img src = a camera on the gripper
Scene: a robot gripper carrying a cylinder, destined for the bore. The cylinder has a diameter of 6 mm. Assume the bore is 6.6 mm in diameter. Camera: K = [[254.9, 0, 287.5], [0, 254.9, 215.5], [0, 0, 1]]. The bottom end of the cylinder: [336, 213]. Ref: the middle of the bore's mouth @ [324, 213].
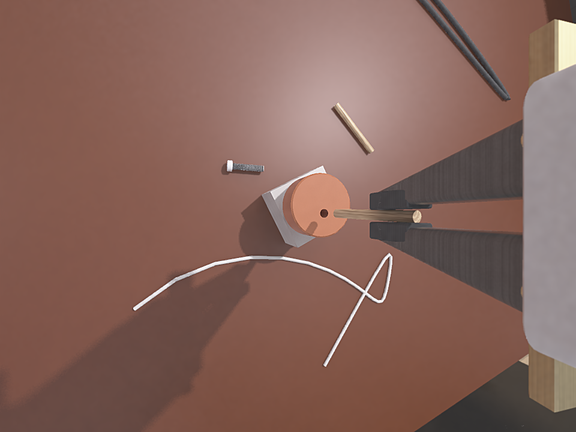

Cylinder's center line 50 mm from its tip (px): [399, 216]
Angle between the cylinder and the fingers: 13 degrees
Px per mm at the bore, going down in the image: 1.4
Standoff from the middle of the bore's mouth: 18 mm
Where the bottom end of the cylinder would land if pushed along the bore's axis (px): [325, 213]
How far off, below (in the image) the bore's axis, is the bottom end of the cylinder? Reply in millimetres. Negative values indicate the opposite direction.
0
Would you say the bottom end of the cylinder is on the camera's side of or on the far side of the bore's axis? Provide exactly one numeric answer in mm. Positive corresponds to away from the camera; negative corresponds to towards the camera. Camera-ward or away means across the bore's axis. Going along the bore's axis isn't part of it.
1
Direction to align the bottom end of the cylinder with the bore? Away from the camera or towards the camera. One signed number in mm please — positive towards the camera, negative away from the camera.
1
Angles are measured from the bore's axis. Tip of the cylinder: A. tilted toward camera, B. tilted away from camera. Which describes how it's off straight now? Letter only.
A
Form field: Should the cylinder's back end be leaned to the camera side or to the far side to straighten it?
The back end should be leaned 10° to the camera side.
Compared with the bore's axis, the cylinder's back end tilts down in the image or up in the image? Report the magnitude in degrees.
Down, 1 degree
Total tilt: 10 degrees
